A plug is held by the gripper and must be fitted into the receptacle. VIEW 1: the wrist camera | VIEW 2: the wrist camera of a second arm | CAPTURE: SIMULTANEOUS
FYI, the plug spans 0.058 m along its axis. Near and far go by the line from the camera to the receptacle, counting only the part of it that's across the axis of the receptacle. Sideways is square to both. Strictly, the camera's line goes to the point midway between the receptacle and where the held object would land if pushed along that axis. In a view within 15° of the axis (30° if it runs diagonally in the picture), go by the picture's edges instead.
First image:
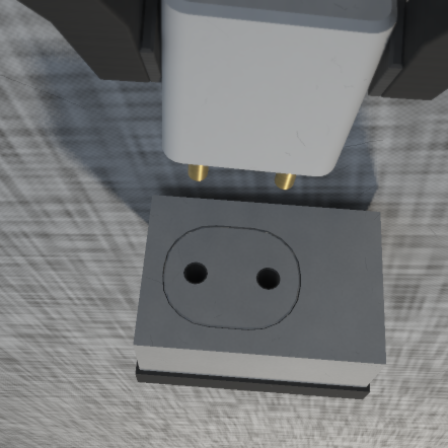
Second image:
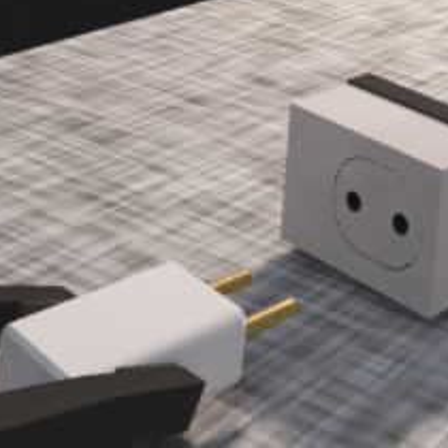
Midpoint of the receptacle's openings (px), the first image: (231, 275)
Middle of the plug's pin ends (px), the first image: (240, 177)
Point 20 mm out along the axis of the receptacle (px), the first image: (235, 242)
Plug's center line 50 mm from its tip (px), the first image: (274, 8)
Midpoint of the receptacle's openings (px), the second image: (376, 212)
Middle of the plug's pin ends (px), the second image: (269, 290)
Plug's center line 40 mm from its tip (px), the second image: (116, 358)
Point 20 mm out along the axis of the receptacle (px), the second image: (320, 238)
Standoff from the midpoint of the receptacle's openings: 35.6 mm
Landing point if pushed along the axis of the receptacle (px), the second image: (374, 240)
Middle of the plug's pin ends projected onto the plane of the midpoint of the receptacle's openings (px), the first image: (233, 247)
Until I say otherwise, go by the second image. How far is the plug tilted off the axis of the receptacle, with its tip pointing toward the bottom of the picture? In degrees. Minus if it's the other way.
2
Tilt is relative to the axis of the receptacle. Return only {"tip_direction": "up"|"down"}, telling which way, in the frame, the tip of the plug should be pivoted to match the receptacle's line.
{"tip_direction": "up"}
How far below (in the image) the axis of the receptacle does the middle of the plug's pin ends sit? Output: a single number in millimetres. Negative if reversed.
6.7
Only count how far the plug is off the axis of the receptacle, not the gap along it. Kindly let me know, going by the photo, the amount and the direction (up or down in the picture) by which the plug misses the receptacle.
Down, 6.7 mm
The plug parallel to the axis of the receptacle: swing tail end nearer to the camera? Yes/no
Yes
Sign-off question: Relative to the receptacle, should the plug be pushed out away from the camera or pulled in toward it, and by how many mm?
In toward the camera, 4.7 mm
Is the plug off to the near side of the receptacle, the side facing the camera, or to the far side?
far
